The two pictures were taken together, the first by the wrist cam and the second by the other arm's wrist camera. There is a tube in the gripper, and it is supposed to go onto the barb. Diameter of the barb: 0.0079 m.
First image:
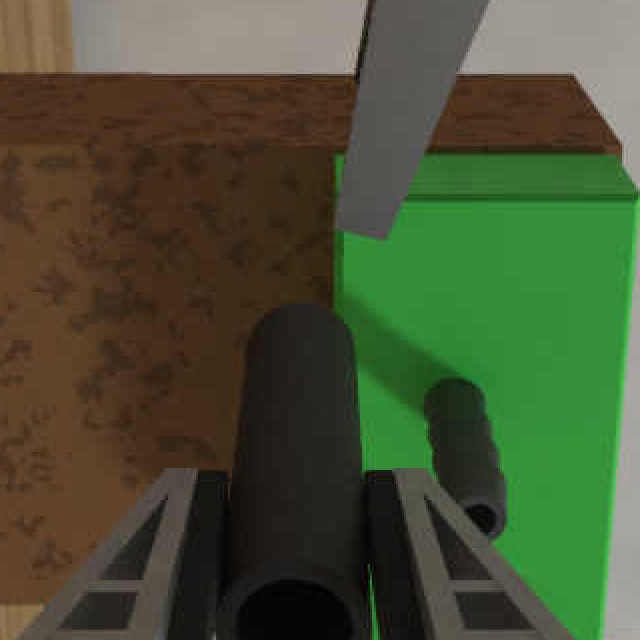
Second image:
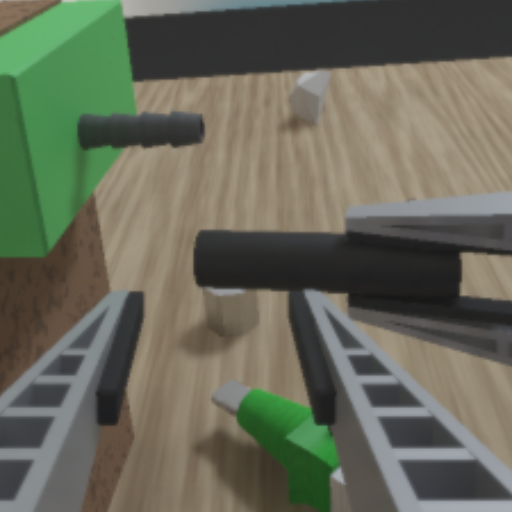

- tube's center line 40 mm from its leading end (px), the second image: (413, 265)

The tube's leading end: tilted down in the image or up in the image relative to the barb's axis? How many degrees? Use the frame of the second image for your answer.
up, 1°
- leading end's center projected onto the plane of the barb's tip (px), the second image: (191, 258)
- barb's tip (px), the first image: (478, 520)
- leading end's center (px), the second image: (199, 258)
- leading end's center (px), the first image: (301, 351)
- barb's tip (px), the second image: (201, 128)
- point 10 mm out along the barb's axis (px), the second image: (248, 127)

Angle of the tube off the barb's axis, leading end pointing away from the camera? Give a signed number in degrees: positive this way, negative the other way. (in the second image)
1
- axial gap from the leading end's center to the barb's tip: 1.5 mm
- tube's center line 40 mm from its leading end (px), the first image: (295, 568)
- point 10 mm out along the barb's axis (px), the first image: (489, 574)
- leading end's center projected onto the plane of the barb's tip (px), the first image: (301, 345)
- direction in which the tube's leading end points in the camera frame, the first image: [0.01, -0.31, 0.95]

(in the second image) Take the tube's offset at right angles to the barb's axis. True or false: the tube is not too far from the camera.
True

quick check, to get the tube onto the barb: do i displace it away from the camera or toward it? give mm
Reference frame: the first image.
away from the camera, 23.0 mm

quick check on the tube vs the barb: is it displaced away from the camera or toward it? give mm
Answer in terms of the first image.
toward the camera, 23.0 mm
